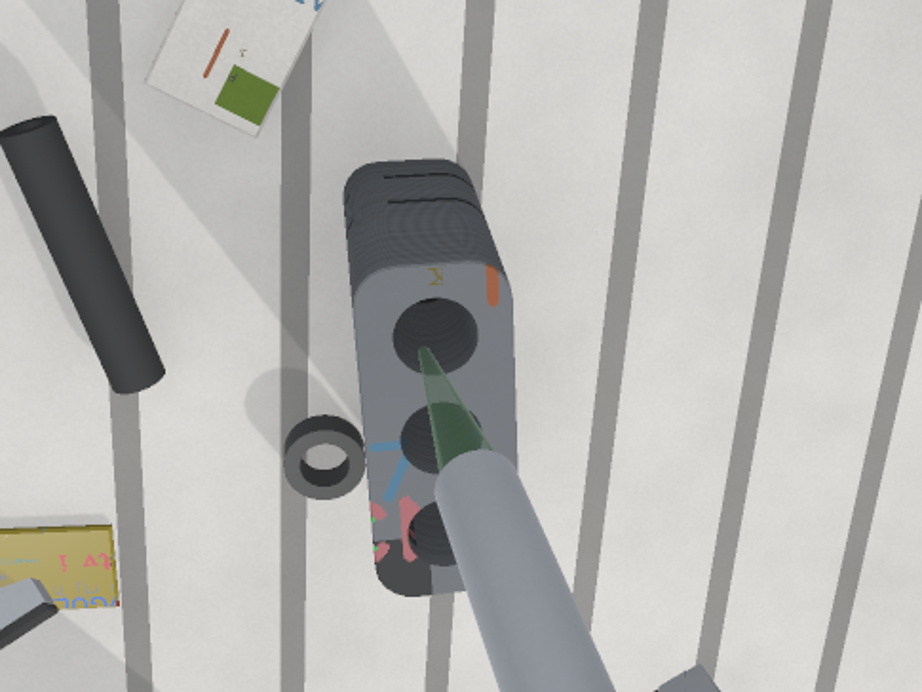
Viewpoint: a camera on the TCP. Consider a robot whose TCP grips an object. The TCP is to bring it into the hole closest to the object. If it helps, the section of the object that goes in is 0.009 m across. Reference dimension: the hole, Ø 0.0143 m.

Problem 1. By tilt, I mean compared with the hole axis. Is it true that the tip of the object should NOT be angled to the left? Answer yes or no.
yes

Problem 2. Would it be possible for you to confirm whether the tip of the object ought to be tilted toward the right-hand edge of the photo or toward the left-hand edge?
It ought to be tilted toward the right-hand edge.

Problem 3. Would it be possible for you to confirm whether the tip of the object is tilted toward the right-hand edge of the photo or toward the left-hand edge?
It is tilted toward the left-hand edge.

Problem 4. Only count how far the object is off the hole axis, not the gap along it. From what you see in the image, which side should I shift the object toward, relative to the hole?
The right

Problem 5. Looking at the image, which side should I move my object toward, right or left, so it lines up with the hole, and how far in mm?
Right, 2.4 mm

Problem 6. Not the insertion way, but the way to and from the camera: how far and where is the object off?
1.3 mm too close to the camera
